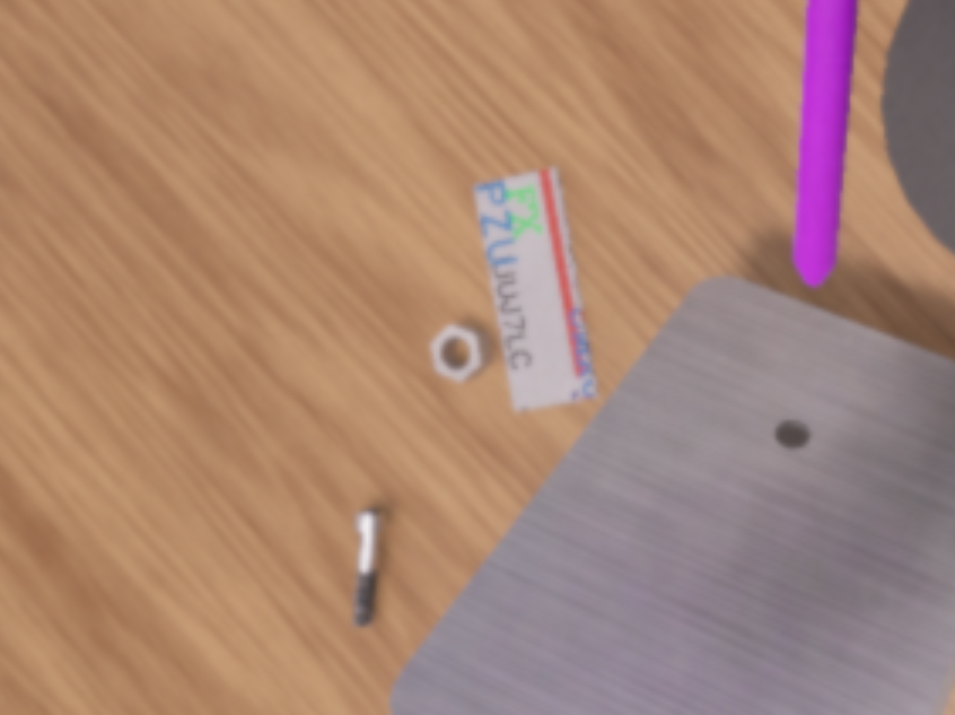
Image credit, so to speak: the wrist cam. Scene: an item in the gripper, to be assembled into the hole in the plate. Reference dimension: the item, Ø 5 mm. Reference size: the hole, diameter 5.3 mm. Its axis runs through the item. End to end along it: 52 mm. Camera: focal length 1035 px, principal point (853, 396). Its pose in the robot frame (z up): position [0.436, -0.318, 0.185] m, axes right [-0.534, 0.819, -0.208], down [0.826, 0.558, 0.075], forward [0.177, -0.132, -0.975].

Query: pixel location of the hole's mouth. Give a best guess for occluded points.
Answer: (792, 434)

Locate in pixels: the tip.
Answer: (813, 280)

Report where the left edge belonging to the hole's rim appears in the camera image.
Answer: (774, 432)

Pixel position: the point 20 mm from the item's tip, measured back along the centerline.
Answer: (824, 129)

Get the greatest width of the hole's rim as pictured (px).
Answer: 36

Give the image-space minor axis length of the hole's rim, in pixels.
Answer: 29

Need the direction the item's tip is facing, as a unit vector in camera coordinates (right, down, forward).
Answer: [-0.08, 0.73, 0.68]

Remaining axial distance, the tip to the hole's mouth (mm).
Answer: 34.0 mm

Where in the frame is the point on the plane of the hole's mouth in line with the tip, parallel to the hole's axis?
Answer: (796, 444)

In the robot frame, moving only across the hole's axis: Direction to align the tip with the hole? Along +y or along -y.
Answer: -y

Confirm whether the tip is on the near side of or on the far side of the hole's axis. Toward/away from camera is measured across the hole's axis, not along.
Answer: near side

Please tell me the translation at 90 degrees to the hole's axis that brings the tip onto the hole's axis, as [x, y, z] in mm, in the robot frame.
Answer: [-0.7, -1.5, -1.0]

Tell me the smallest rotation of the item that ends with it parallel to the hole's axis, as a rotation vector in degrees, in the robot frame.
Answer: [-5, 7, -3]

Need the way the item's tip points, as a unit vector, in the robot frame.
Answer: [0.77, 0.25, -0.59]

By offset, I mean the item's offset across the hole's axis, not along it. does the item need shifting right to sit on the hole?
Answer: no

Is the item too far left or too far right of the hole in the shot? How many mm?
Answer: Right, 0.7 mm

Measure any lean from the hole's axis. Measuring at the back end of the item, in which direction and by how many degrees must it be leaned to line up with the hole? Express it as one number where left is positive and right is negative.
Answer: -2°

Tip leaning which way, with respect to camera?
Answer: Toward the camera.

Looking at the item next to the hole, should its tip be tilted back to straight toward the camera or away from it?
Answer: Its tip should be tilted back away from the camera.

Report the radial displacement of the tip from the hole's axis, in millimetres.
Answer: 1.9
